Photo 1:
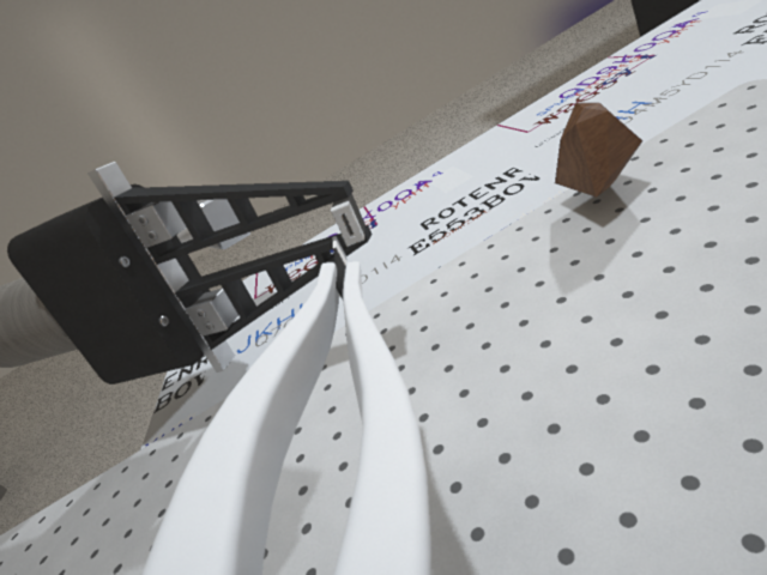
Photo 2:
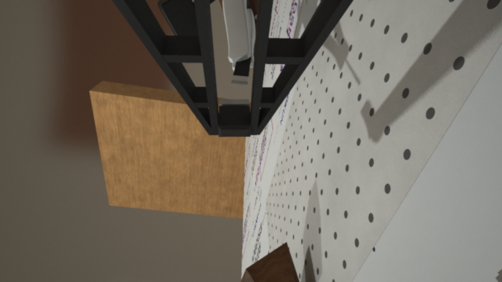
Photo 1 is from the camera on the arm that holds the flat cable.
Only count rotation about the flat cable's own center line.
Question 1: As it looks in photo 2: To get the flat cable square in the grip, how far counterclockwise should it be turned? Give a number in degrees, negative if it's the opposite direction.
+21
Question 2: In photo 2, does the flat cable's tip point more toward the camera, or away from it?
toward
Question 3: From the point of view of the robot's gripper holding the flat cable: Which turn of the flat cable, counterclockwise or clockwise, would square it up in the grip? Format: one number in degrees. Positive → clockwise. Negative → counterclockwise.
+21
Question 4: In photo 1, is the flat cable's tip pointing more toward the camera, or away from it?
away
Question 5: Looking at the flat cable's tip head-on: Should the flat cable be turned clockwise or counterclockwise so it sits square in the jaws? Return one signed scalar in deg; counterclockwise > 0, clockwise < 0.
+21
